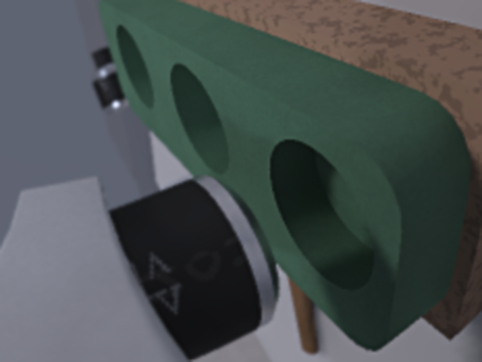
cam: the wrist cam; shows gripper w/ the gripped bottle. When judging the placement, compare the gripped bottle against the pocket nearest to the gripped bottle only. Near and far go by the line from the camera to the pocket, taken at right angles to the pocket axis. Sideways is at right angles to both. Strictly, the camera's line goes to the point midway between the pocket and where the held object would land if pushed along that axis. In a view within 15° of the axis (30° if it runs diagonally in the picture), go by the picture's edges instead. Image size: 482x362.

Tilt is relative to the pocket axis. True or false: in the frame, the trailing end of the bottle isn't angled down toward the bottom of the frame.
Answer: True

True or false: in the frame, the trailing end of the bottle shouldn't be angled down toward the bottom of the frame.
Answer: False

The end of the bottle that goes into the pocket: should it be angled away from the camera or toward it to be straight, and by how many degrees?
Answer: Toward the camera, 2°

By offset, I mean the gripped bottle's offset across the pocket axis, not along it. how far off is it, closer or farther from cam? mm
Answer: closer, 4.0 mm

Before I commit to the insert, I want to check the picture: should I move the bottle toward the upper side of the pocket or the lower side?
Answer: Move it toward the lower side in the picture.
